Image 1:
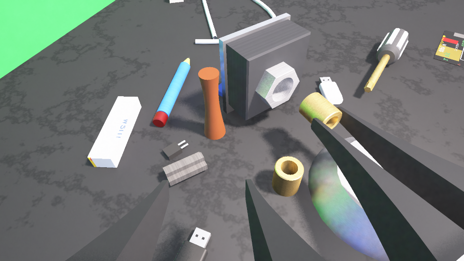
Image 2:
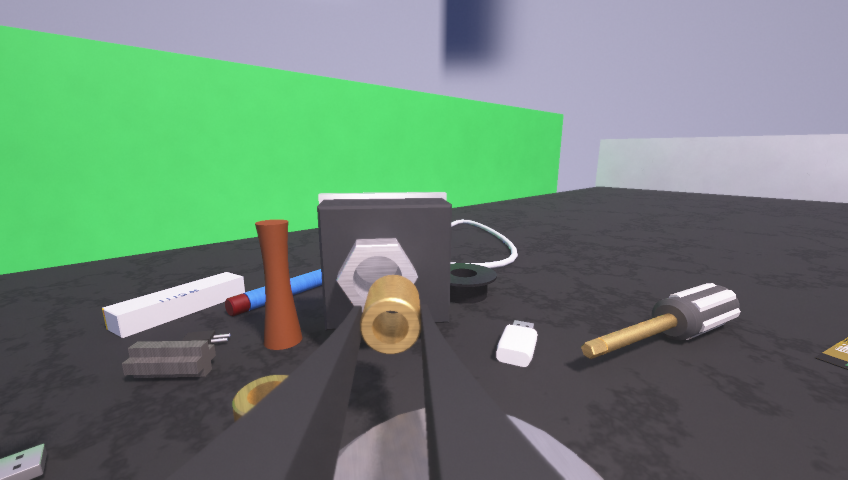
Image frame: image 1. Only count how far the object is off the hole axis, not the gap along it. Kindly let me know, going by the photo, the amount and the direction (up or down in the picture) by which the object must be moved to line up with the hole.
Down, 5 mm

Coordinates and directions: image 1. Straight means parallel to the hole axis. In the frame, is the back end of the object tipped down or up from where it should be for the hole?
down

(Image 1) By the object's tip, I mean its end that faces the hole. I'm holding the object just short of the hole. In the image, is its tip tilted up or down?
Up

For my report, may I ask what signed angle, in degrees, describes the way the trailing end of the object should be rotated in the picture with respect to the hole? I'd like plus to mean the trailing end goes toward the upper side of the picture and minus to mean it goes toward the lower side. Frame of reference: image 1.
+4.5°

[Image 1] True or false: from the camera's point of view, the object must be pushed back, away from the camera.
False

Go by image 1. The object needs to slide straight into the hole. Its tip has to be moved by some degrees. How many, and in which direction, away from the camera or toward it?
3.8 degrees, toward the camera.
